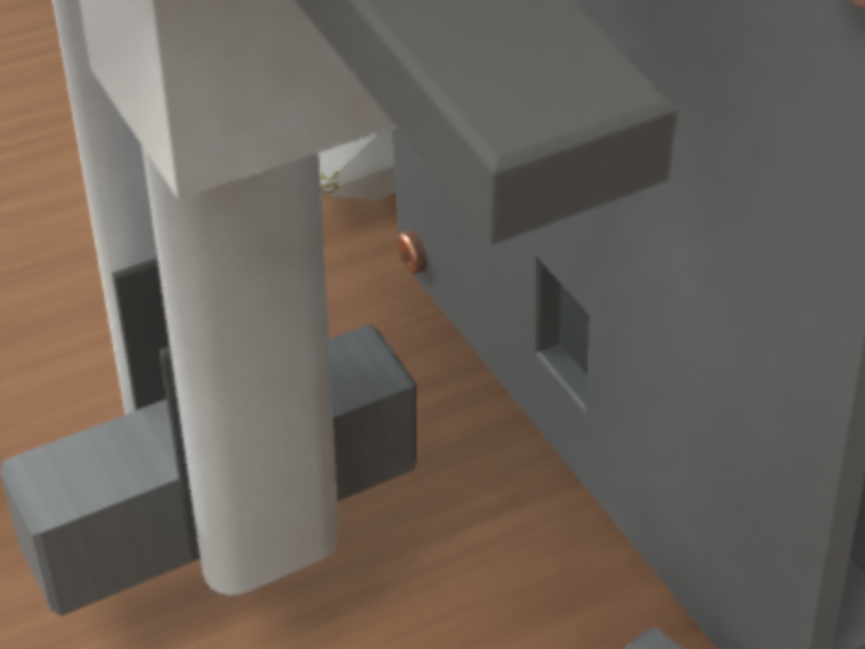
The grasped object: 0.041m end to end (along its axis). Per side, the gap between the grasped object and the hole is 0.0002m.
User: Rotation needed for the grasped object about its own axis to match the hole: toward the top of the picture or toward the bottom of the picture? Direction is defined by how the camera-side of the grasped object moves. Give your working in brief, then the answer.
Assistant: Across its tip, its midline runs from (379, 369) to (416, 422)
Matched to the hole, that would run from (379, 371) to (416, 420)
So it's rolled about 4° toward the bottom of the picture
Answer: Up
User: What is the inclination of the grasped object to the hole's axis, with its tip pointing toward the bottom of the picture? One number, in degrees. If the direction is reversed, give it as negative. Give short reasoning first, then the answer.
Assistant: Tip at (398, 395)
30 mm back along its center line: (132, 500)
If it were straight, that would be at (132, 500)
The difference has a component of 0.0 px toward the top of the picture
At about 9.86 px/mm, that's 0.0 / 9.86 = 0.0 mm
Its rear end leans asin(0.0 / 30) = 0° that way
Answer: 0
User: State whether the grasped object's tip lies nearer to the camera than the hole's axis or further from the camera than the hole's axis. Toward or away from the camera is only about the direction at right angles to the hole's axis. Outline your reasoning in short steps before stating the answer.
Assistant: Tip at (398, 395), hole at (561, 335)
Gap along the axis ≈ 19.9 mm
Pushed straight in, it lands at (555, 333)
Its miss has a component of 4.5 px further from the camera
Scale that way ≈ 3.39 px/mm
Offset = 4.5 / 3.39 = 1.3 mm
Answer: Further
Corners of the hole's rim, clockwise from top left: (537, 260), (587, 315), (584, 408), (537, 352)
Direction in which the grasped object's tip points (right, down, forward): [0.83, -0.34, 0.44]
